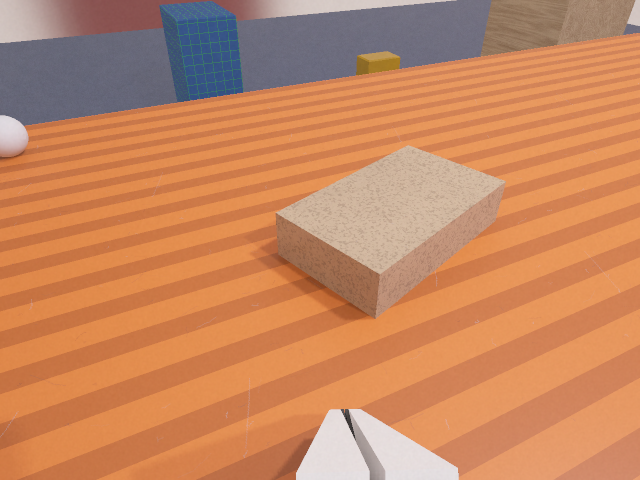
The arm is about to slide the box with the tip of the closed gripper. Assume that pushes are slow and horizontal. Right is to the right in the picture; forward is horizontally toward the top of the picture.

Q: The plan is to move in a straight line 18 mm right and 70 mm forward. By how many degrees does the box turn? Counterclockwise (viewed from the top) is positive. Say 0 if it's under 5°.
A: 0

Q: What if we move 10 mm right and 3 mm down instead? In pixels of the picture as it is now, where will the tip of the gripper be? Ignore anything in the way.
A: [378, 428]
